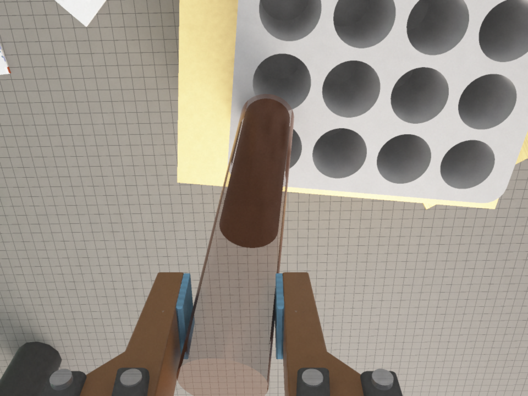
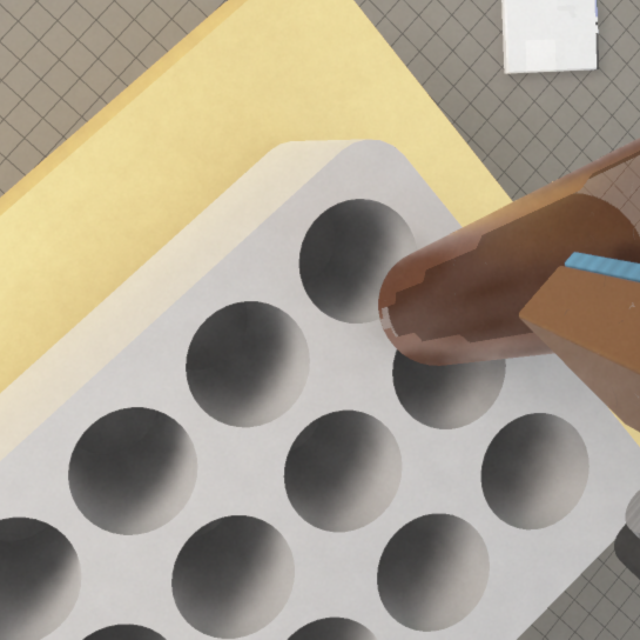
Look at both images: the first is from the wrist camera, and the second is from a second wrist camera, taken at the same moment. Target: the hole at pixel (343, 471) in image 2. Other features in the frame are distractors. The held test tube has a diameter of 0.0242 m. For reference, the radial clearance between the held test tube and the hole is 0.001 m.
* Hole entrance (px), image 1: (351, 89)
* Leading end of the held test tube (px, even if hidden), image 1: (267, 116)
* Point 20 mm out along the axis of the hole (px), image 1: (358, 103)
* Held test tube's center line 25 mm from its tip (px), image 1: (262, 148)
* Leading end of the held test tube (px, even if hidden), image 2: (433, 307)
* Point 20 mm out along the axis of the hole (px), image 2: (376, 502)
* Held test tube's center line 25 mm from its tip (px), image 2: (472, 295)
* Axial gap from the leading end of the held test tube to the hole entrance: 4.3 mm
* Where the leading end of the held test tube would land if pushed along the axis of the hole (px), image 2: (425, 304)
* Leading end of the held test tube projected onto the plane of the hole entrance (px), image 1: (267, 113)
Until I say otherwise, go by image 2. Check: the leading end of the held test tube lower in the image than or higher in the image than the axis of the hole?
Higher
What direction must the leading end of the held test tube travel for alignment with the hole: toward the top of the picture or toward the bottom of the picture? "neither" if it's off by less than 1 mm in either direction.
Down
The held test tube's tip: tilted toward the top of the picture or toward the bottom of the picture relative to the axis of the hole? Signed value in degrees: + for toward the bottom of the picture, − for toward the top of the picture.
13
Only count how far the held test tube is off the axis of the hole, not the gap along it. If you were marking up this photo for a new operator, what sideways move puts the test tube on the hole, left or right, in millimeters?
Left, 18.0 mm
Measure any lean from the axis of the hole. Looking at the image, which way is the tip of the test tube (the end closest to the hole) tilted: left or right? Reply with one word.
right
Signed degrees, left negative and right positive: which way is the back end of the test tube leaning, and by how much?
-6°
